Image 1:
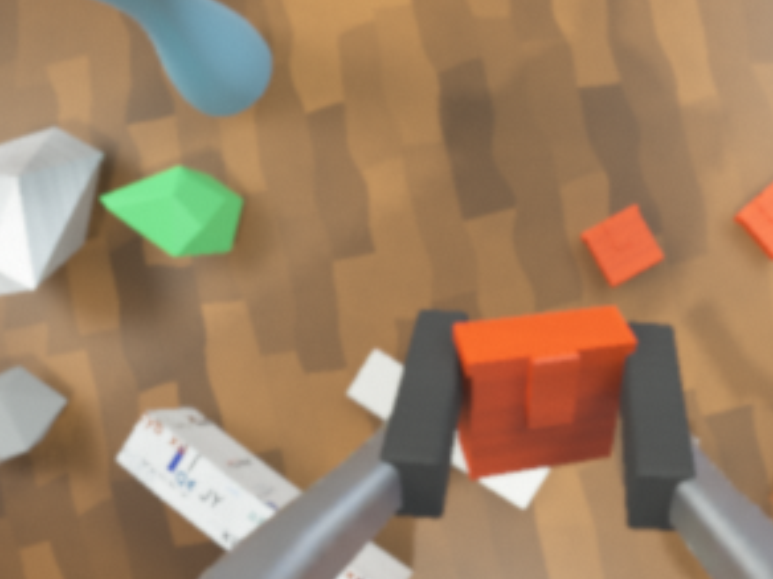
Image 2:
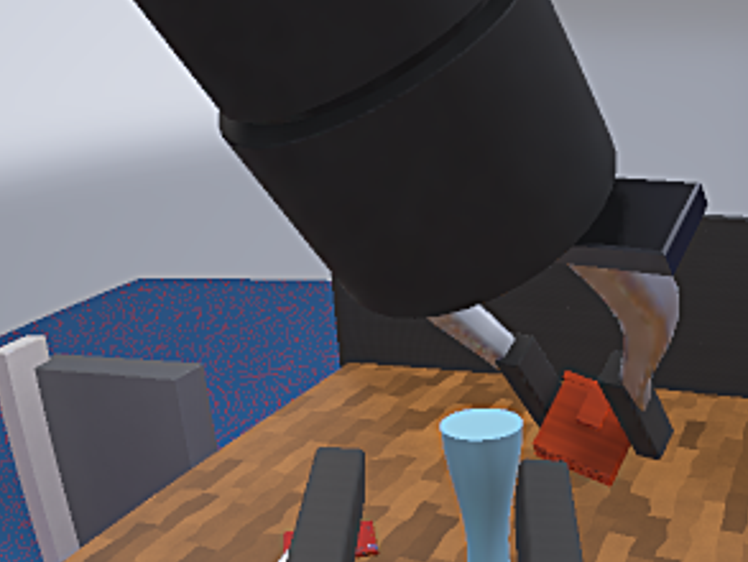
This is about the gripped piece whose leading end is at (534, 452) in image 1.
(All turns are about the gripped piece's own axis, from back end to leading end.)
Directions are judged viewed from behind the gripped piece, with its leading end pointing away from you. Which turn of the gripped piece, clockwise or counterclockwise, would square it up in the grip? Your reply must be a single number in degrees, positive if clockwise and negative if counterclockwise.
19

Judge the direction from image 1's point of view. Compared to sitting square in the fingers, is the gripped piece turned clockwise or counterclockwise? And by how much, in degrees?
Counterclockwise, 19°

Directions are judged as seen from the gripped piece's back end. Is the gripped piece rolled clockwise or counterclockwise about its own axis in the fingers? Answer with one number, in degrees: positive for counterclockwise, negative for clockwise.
19

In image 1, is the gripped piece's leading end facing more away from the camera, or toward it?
Away

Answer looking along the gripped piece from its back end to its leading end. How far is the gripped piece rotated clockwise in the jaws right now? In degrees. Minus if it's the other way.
-19
